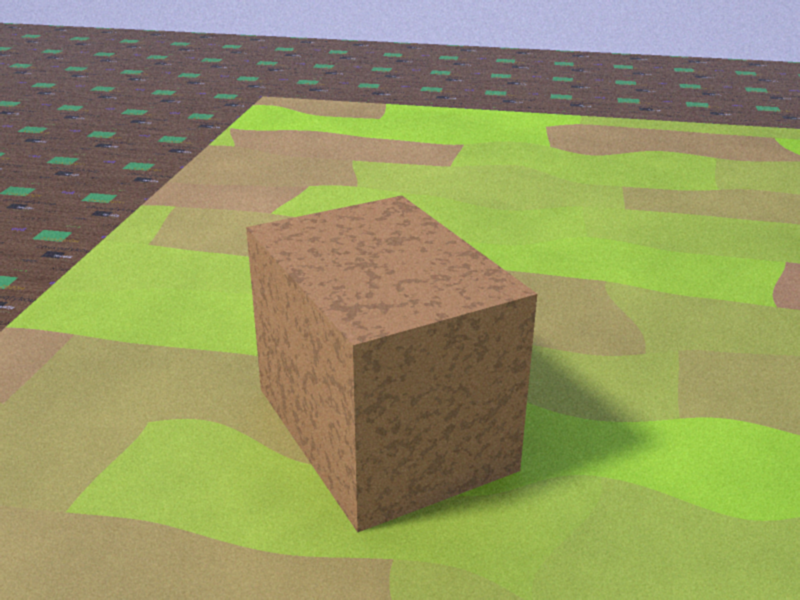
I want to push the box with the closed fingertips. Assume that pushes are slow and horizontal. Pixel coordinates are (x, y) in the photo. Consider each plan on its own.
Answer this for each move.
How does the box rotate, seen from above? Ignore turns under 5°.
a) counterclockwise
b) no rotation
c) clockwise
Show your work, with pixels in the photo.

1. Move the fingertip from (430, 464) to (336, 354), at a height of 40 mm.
Center of mass: (381, 347)
Looking along the push, its line passes 19 mm left of the center of mass.
Pushing on the left turns it clockwise.
Answer: c

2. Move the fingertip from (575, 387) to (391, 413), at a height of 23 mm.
Center of mass: (381, 347)
Looking along the push, its line passes 23 mm left of the center of mass.
Pushing on the left turns it clockwise.
Answer: c

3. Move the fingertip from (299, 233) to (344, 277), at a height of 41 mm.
Center of mass: (381, 347)
The line of the push goes through the center of mass.
That leaves almost no lever to turn it.
Answer: b

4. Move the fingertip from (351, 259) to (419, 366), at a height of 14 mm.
Center of mass: (381, 347)
Looking along the push, its line passes 16 mm left of the center of mass.
Pushing on the left turns it clockwise.
Answer: c
